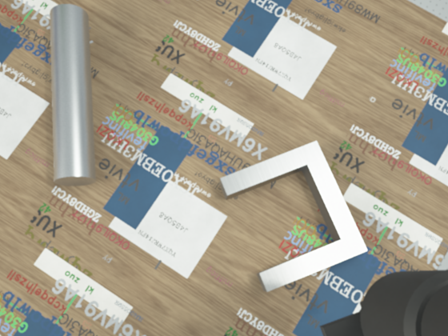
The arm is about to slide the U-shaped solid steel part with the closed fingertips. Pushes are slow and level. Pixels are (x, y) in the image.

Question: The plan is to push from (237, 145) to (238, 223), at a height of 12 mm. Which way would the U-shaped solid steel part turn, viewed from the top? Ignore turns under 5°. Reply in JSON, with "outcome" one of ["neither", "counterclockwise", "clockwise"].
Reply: {"outcome": "counterclockwise"}
